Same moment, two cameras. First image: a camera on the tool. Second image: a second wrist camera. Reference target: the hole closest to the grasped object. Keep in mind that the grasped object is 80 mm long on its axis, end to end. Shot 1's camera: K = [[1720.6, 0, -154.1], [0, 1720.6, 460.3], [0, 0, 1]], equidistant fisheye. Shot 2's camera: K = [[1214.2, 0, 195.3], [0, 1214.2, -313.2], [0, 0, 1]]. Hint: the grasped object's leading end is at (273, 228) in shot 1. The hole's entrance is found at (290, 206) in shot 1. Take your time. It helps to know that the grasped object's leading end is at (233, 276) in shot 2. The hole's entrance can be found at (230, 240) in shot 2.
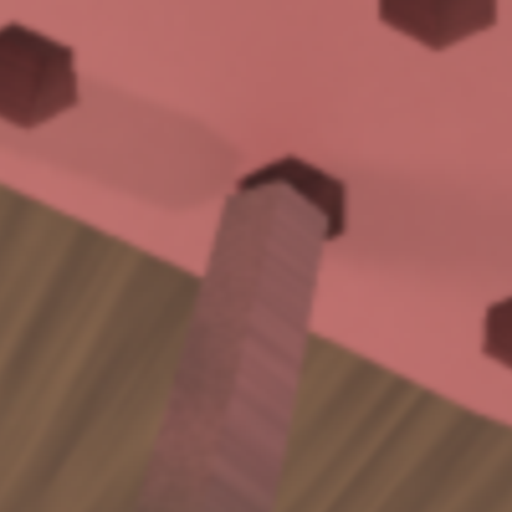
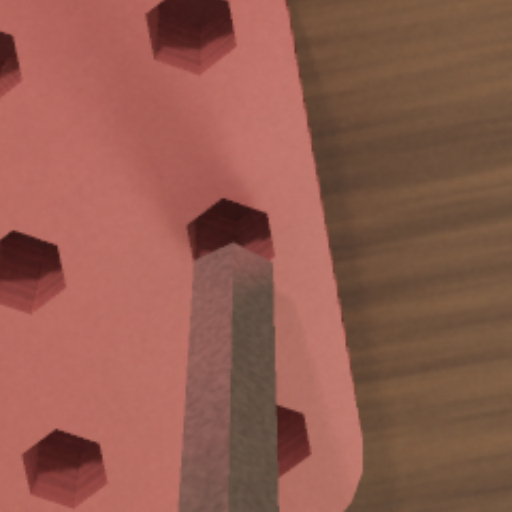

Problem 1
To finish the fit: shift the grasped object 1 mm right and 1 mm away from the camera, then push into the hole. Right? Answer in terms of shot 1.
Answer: Not yet. Swing the grasped object's rear end 4.3° right and 5.0° away from the camera, pivoting on its tip. Roll it 9.9° counterclockwise, as seen from its rear end. Then make that move, and slide it straight in.
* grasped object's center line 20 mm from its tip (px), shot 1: (234, 394)
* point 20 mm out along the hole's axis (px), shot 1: (277, 389)
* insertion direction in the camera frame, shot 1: [0.24, -0.69, 0.69]
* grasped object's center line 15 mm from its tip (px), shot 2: (230, 413)
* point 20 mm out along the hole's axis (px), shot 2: (233, 394)
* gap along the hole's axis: 4 mm
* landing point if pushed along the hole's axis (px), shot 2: (233, 252)
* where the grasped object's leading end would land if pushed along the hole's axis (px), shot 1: (275, 199)
